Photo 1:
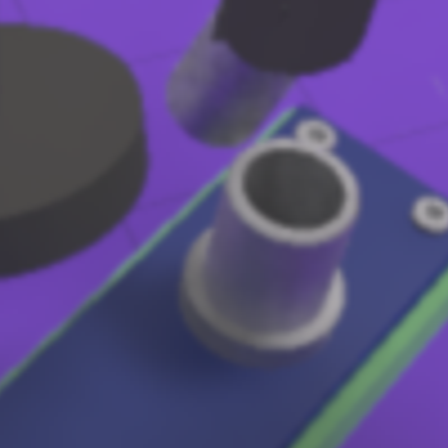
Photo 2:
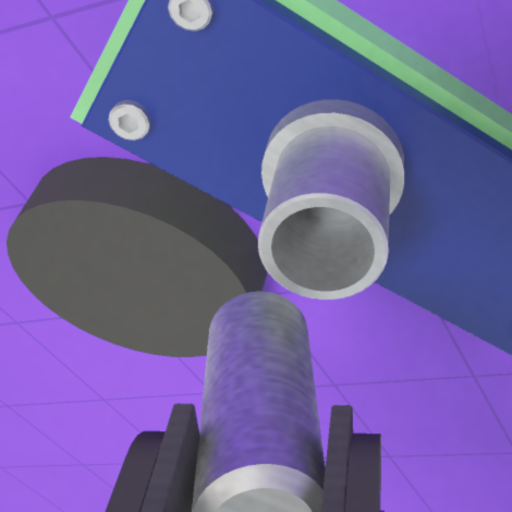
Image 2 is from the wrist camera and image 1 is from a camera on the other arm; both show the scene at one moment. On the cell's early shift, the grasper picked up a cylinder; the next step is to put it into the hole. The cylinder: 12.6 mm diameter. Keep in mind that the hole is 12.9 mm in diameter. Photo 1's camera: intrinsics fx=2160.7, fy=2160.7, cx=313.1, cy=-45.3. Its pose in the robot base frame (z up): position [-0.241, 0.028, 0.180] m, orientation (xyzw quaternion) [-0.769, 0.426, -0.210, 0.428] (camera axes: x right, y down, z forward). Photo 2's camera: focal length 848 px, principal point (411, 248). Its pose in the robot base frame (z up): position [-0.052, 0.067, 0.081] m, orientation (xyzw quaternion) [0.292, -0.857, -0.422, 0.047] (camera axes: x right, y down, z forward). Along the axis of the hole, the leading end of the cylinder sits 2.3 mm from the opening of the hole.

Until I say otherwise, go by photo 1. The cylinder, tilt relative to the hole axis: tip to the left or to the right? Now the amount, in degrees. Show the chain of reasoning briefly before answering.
Tip at (209, 108)
10 mm back along its center line: (240, 66)
If it were straight, that would be at (224, 51)
The difference has a component of 19.2 px to the right
At about 8.48 px/mm, that's 19.2 / 8.48 = 2.3 mm
Its back end leans asin(2.3 / 10) = 13° that way, so its tip points to the left
So: left, 13°
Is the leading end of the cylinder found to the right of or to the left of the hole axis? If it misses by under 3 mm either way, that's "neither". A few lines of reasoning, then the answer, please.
Tip at (209, 108), hole at (294, 188)
Gap along the axis ≈ 2.3 mm
Pushed straight in, it lands at (206, 121)
Its miss has a component of 103.4 px to the left
Scale that way ≈ 8.28 px/mm
Offset = 103.4 / 8.28 = 12.5 mm
So: left
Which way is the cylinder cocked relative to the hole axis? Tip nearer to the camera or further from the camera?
further
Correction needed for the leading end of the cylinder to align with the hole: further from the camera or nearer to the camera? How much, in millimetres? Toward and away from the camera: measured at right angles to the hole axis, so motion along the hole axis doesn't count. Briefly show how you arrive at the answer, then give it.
Photo 1: tip at (209, 108), hole at (294, 188)
Photo 2: tip at (259, 330), hole at (323, 250)
Let g be the gap along the axis, d the offset away from photo 1's camera, and s the offset to the right in photo 1
s ≈ -12.5 mm
In photo 1 it looks 6.0 mm out along the axis: 0.67 g + 0.74 d + 0.03 s = 6.0
In photo 2 it looks -6.8 mm across the axis (right is positive): -1.0 d + 0.02 s = -6.8
Solving: g = 2.3 mm, d = 6.6 mm
So: nearer, 6.6 mm
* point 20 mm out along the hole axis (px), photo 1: (330, 74)
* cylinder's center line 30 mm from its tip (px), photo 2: (261, 475)
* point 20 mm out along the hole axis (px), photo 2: (307, 359)
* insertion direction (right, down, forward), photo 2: [-0.01, -0.57, 0.82]
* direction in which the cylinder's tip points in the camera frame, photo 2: [-0.17, -0.39, 0.91]
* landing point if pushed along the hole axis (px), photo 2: (261, 318)
